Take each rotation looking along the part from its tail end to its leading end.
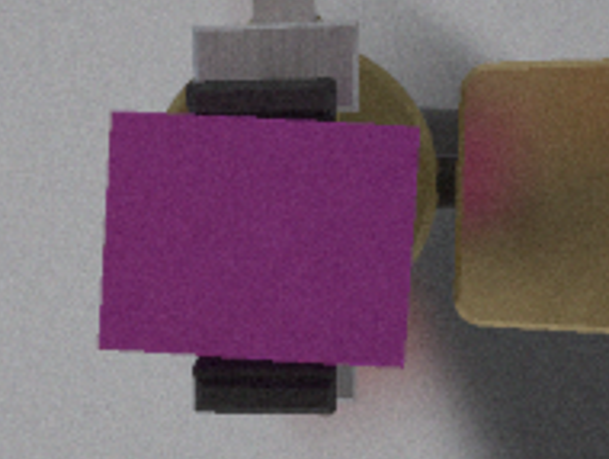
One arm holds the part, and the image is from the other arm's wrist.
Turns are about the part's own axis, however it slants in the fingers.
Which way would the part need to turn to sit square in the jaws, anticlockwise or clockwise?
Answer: clockwise

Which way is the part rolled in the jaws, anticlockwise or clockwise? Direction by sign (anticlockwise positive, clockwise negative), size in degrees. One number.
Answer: 4
